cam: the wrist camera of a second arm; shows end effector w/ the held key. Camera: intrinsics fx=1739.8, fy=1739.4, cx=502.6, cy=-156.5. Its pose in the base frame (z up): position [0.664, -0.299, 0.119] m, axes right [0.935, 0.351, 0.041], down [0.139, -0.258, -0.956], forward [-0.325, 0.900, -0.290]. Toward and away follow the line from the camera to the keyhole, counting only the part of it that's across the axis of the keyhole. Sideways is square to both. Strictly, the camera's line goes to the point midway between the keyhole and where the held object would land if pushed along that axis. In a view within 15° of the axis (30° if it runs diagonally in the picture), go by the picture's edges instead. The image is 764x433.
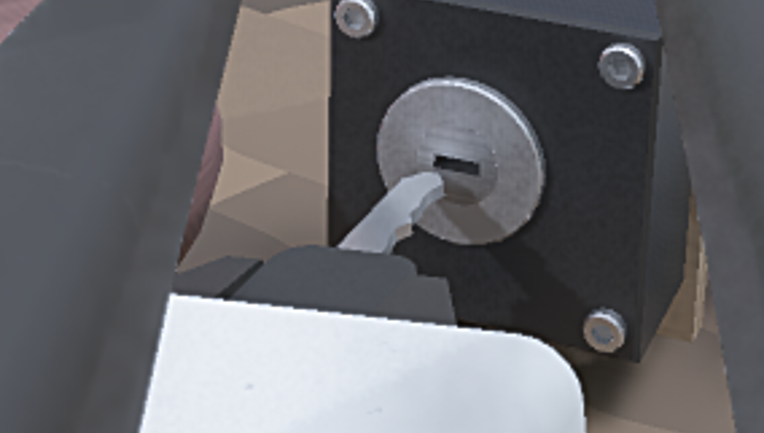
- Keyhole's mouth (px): x=457, y=165
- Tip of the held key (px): x=432, y=178
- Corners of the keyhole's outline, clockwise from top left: x=434, y=153, x=480, y=163, x=480, y=176, x=433, y=166
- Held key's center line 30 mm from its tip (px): x=342, y=276
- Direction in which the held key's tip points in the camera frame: [0.39, -0.29, 0.88]
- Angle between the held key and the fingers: 3 degrees
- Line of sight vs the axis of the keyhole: 34 degrees
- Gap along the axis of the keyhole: 1.2 mm
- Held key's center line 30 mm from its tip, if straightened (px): x=349, y=270
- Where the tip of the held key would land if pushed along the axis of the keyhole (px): x=435, y=175
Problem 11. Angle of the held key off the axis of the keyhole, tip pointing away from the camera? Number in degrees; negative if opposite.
-3
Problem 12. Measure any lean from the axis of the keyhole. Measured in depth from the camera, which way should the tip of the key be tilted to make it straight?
Away from the camera
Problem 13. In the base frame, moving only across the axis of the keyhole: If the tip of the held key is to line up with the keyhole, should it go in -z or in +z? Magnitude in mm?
+z, 2.6 mm
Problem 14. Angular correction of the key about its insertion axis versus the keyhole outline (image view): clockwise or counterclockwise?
clockwise
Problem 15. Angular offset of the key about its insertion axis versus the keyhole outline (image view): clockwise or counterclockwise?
counterclockwise
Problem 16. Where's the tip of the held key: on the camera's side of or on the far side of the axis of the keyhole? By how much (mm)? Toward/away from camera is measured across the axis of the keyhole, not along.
Far side, 4.1 mm
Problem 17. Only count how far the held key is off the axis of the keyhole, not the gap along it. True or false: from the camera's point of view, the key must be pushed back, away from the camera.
False
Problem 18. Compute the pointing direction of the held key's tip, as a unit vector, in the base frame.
[0.04, 1.00, 0.04]
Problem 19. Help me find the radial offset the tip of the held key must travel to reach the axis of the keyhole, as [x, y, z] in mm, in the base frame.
[3.6, 0.0, 2.6]
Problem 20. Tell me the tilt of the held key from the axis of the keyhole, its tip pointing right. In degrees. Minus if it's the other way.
0
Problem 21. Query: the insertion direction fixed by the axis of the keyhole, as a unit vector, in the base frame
[0.00, 1.00, 0.00]
